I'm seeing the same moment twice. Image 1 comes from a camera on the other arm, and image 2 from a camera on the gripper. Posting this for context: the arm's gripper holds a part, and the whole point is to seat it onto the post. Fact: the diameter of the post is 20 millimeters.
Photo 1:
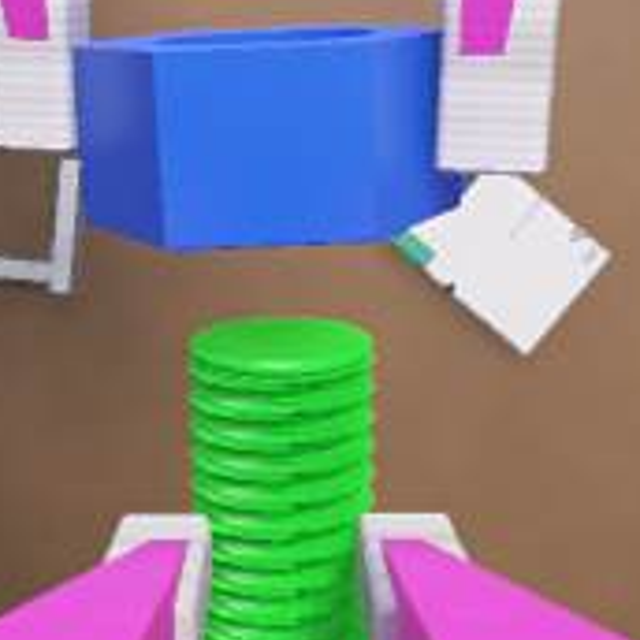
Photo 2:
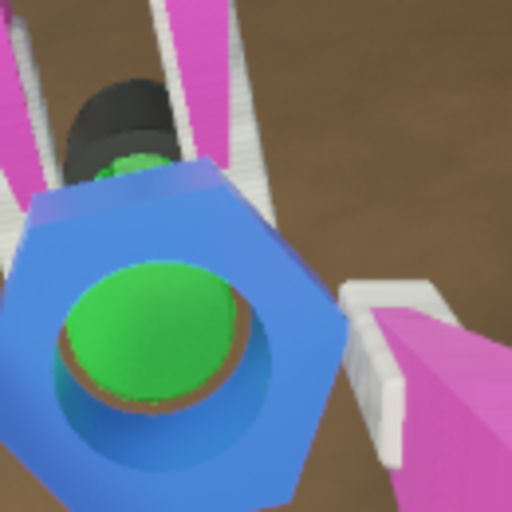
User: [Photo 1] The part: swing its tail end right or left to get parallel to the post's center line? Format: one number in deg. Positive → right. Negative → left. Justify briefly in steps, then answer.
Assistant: Leading end at (272, 216)
10 mm back along its center line: (267, 112)
If it were straight, that would be at (271, 112)
The difference has a component of 3.3 px left
At about 10.42 px/mm, that's 3.3 / 10.42 = 0.3 mm
Its tail end leans asin(0.3 / 10) = 2° that way, so its leading end points right
Answer: +2
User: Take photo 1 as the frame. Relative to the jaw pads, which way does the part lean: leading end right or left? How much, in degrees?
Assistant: Right, 4°
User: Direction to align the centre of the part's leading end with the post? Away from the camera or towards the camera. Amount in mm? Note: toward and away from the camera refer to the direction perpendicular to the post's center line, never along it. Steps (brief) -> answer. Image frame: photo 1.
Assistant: Photo 1: leading end at (272, 216), post at (280, 338)
Photo 2: leading end at (152, 320), post at (151, 323)
Let g be the gap along the axis, d the offset away from photo 1's camera, and s the offset to the right in photo 1
s ≈ -0.7 mm
In photo 1 it looks 11.9 mm out along the axis: 0.97 g + 0.26 d = 11.9
In photo 2 it looks -0.3 mm out along the axis: 0.27 g + 0.95 d + 0.14 s = -0.3
Solving: g = 13.3 mm, d = -4.0 mm
Answer: Away, 4.0 mm
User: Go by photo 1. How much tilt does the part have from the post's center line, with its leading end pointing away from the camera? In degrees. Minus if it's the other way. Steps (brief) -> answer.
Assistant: If it were straight, the part would be seen about 80° from end-on
It's seen about 80° from end-on
Its tail end leans 80 - 80 = 0°
Answer: 0
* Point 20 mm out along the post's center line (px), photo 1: (278, 142)
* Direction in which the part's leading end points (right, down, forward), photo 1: [0.04, 0.94, 0.32]
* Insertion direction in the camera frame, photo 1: [0.01, 0.94, 0.33]
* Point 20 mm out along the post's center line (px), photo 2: (155, 375)
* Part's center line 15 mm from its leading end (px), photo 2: (161, 362)
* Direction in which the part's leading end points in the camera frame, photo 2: [-0.06, -0.21, 0.98]
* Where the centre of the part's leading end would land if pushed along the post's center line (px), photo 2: (150, 289)
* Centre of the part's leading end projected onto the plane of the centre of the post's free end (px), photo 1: (273, 348)
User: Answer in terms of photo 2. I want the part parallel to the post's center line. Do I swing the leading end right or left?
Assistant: Right
